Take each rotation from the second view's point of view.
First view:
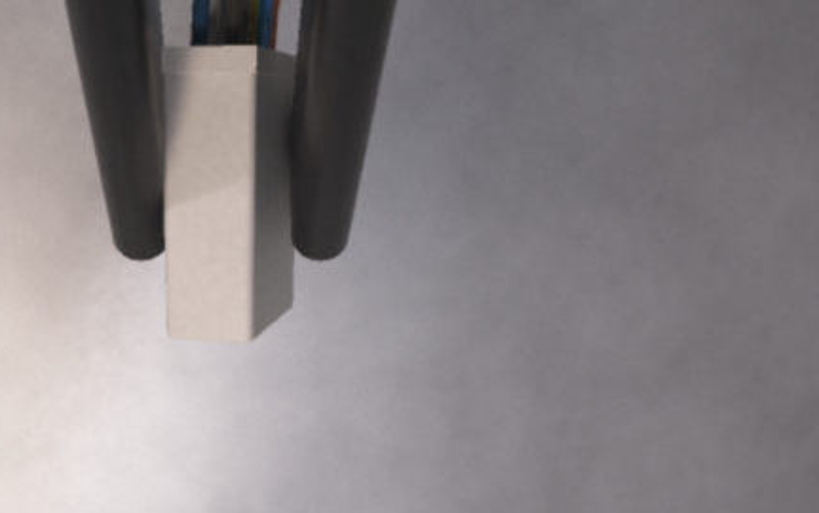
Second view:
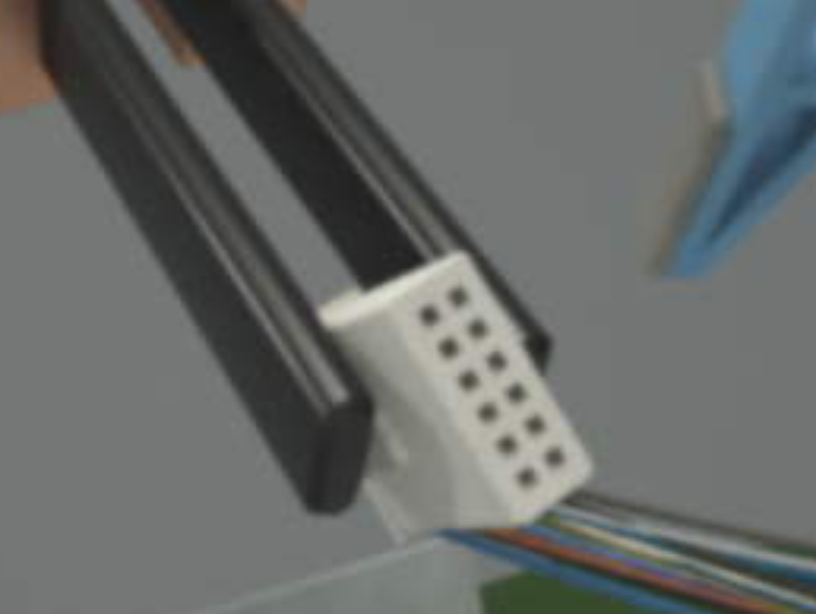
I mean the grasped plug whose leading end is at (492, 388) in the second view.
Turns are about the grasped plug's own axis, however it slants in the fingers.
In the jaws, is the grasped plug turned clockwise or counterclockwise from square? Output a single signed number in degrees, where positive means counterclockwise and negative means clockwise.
14
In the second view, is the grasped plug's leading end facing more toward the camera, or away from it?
toward
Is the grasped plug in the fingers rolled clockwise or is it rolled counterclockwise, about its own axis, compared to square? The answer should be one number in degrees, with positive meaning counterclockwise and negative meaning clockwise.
14
